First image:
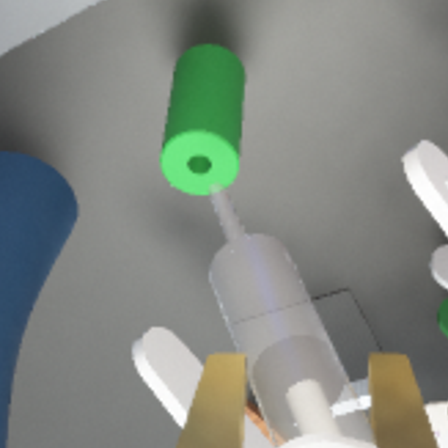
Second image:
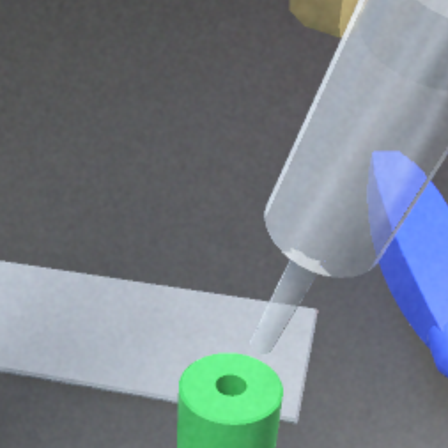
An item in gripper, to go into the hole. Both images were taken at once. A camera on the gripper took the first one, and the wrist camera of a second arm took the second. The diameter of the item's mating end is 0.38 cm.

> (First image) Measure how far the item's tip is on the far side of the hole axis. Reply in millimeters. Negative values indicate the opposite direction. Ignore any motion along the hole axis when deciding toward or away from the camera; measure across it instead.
-1.5
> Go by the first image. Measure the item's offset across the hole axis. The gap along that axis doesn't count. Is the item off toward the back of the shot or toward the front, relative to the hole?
Toward the front
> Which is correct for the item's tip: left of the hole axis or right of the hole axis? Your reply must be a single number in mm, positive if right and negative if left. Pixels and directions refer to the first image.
+3.5
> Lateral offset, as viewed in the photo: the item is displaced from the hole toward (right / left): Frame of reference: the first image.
Right
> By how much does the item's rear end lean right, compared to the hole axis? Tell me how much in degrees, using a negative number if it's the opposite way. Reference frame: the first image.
+18
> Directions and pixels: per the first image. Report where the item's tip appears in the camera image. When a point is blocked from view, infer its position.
[216, 189]
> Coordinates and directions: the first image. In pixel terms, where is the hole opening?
[199, 164]
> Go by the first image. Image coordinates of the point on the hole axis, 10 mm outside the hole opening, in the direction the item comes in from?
[195, 197]
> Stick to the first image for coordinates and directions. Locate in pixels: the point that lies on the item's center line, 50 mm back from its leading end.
[301, 387]
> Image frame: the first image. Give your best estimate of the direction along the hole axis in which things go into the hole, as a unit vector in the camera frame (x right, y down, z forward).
[0.00, -0.67, 0.74]
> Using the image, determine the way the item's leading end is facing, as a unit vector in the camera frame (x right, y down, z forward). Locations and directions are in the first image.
[-0.31, -0.65, 0.70]
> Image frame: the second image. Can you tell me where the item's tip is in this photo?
[261, 344]
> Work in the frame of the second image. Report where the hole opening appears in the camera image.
[231, 385]
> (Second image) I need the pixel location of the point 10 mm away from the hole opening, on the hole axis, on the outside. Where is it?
[235, 329]
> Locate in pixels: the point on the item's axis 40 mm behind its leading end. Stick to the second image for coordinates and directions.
[397, 93]
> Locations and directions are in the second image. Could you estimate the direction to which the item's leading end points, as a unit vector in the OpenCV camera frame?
[-0.22, 0.55, 0.81]
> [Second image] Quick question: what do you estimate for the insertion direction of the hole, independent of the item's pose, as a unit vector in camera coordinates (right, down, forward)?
[-0.01, 0.73, 0.68]
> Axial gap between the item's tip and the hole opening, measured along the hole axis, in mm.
8.9 mm
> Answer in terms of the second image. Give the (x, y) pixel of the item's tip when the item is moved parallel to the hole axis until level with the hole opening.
[256, 394]
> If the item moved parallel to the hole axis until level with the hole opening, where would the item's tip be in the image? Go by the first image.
[219, 160]
